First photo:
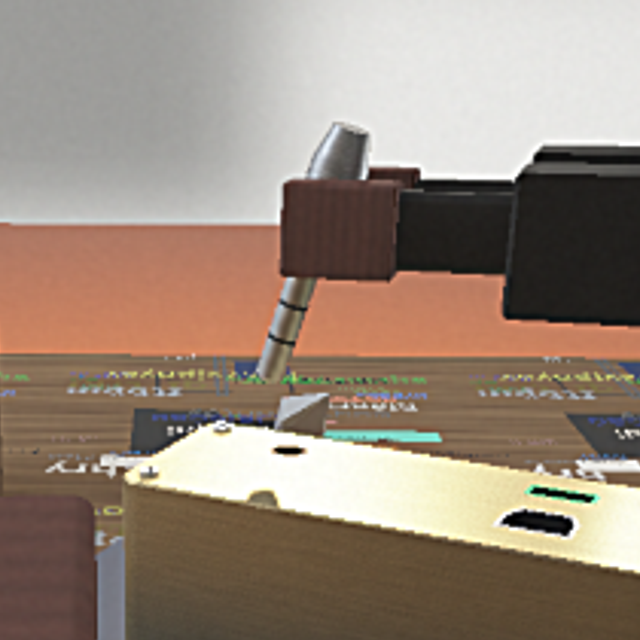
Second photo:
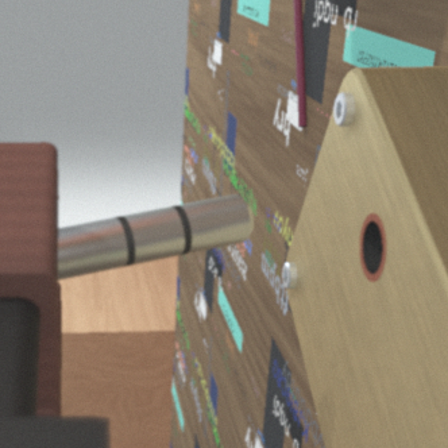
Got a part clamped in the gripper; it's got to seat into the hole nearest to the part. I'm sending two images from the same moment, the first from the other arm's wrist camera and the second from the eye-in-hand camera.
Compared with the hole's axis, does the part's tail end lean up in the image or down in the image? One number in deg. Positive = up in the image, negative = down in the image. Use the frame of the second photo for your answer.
-10

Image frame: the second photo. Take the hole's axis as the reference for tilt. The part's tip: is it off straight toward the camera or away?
Away, by 13°.

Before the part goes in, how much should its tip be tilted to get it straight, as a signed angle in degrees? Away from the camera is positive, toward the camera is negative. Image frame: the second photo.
-13°

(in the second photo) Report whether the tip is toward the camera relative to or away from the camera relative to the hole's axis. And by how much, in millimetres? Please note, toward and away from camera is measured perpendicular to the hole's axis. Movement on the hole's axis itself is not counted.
3.8 mm away

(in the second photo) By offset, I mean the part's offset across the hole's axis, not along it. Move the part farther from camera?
No
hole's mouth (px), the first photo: (288, 450)
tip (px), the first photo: (268, 378)
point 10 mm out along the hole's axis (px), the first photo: (291, 406)
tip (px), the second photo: (245, 216)
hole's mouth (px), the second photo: (372, 247)
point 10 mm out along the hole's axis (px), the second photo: (293, 249)
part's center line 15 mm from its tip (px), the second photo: (137, 238)
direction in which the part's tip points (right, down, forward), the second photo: [0.95, -0.20, 0.23]
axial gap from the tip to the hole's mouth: 15.2 mm
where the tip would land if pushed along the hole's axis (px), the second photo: (361, 214)
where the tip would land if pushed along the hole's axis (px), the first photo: (265, 446)

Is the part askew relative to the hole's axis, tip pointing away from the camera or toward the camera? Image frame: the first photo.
away

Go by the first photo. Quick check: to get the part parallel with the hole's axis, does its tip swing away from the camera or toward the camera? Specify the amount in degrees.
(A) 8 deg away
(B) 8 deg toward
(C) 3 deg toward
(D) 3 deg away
C
